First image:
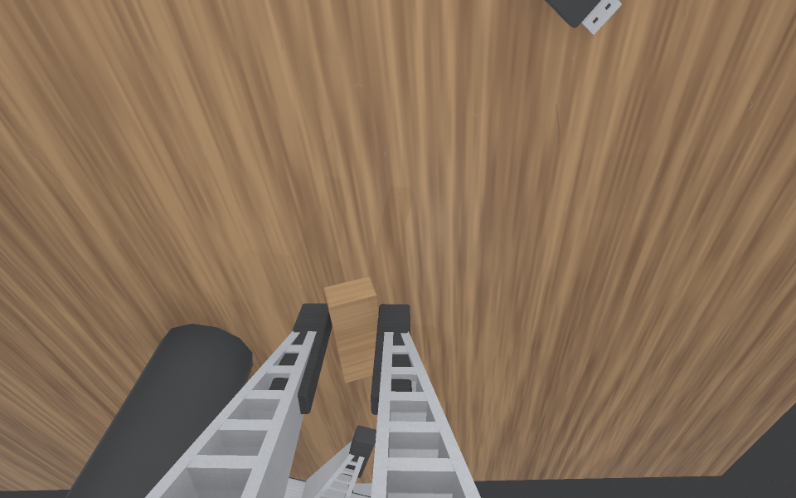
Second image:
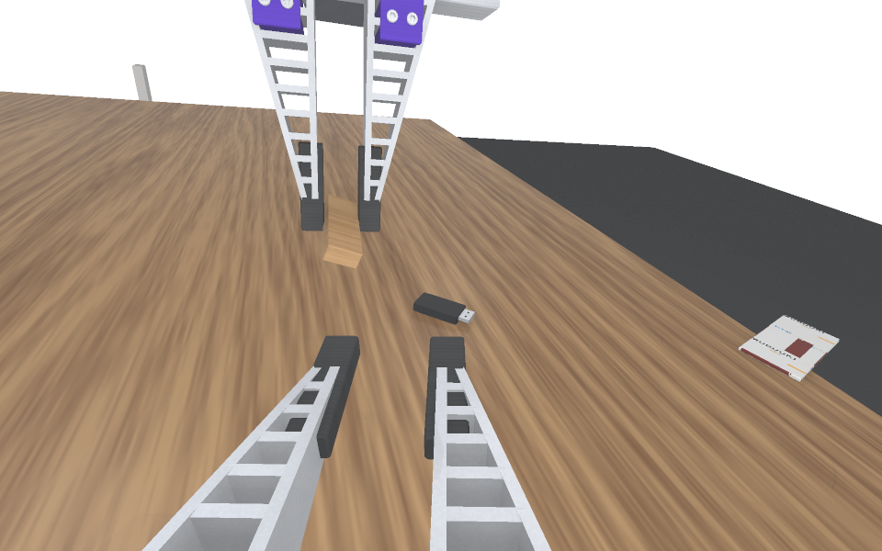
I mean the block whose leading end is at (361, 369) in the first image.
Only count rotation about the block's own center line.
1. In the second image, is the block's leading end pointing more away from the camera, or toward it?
toward
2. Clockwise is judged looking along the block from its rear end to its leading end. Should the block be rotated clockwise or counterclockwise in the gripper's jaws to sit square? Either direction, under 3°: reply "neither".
clockwise
